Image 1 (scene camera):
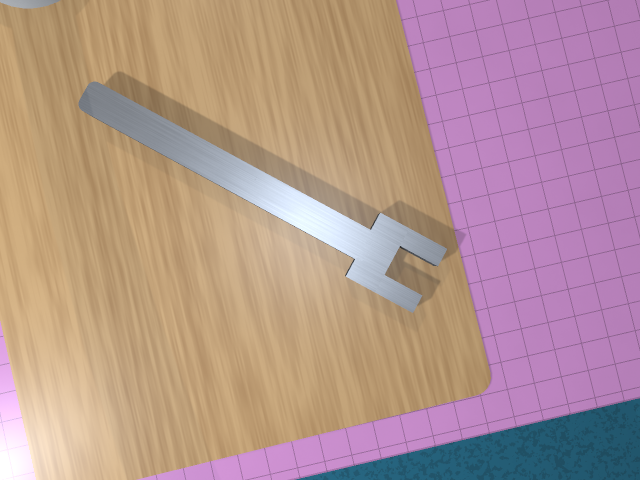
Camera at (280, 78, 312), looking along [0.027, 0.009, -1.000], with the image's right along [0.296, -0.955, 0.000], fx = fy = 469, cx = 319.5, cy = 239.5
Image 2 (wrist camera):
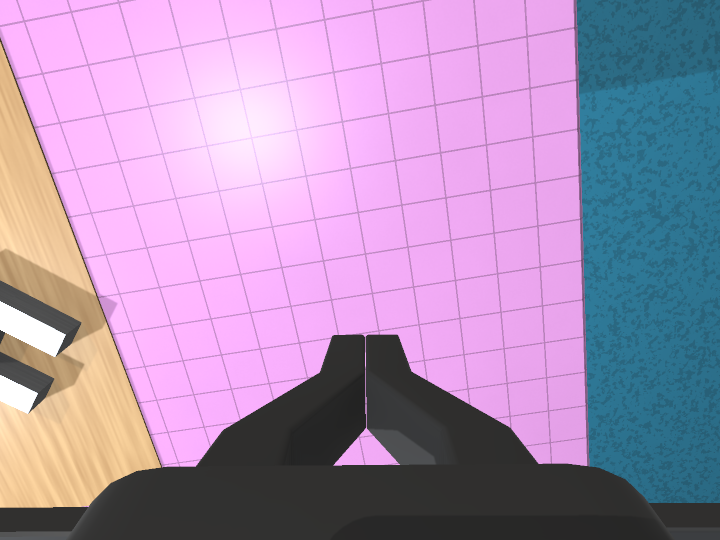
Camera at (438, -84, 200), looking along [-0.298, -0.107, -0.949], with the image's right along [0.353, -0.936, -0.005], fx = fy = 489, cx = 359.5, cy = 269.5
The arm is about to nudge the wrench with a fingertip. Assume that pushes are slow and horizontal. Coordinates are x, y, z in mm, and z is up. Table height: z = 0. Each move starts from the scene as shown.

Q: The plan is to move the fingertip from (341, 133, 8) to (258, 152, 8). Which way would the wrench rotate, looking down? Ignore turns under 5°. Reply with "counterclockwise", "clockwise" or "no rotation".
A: counterclockwise

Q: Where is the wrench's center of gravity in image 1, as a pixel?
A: (272, 196)

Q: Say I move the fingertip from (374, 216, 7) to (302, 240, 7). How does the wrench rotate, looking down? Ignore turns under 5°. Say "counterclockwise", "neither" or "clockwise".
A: counterclockwise

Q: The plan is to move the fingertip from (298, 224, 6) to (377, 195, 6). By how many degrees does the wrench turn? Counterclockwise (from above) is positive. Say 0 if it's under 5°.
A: -28

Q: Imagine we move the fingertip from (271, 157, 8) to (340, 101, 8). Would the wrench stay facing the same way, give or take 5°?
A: No

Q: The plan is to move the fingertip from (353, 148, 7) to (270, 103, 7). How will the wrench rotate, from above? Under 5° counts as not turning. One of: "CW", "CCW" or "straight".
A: CCW

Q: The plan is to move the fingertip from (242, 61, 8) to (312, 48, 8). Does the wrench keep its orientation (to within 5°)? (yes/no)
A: no

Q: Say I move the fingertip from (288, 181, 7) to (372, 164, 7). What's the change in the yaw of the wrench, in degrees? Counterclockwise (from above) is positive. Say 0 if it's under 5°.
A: -32
